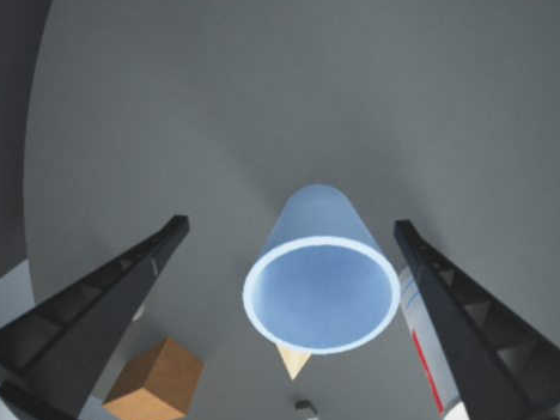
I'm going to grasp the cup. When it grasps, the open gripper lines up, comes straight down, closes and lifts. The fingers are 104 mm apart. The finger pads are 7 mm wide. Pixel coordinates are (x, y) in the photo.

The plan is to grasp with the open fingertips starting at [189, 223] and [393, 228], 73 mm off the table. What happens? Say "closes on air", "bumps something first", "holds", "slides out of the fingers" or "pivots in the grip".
slides out of the fingers
